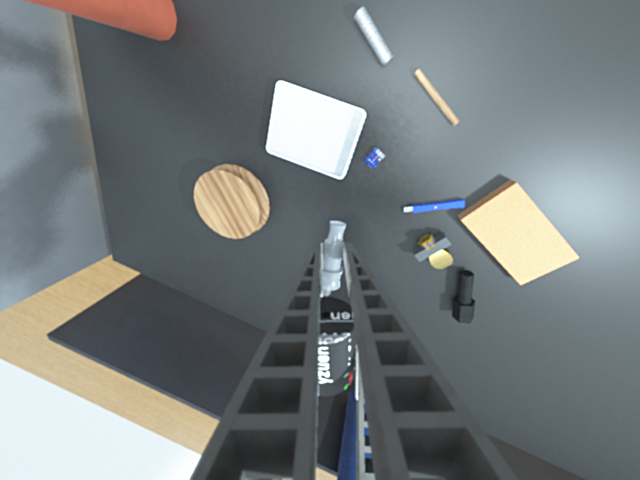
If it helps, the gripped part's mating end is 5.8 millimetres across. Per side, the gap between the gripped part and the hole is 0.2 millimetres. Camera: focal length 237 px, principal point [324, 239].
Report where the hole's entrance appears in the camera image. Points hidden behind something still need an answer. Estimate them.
[325, 314]
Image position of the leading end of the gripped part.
[325, 294]
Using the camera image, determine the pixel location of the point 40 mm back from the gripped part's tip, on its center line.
[336, 232]
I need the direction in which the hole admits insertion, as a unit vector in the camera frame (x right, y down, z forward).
[0.02, 0.91, 0.42]
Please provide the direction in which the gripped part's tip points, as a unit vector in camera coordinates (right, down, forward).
[-0.15, 0.93, 0.32]
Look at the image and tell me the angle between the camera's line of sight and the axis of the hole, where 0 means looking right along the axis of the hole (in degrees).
48°
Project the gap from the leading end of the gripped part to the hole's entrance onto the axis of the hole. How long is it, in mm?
18 mm
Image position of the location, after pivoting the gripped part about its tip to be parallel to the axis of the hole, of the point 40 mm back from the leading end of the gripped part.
[323, 233]
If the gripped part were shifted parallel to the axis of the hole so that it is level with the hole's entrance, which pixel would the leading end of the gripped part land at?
[325, 316]
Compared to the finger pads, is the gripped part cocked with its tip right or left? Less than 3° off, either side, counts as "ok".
left
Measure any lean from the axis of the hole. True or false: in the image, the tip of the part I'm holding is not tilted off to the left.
False
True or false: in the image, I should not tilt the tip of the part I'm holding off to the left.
True
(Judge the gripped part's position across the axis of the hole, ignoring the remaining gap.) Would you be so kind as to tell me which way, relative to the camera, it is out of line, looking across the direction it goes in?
Toward the camera
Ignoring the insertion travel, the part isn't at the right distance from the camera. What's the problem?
It's too close to the camera.
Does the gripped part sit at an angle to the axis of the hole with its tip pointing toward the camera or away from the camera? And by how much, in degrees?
toward, 6°
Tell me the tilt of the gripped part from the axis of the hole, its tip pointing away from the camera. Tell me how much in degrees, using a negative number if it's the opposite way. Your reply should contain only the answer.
-6
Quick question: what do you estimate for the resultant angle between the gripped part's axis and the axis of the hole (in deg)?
12°
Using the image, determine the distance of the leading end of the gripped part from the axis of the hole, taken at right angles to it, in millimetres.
2 mm
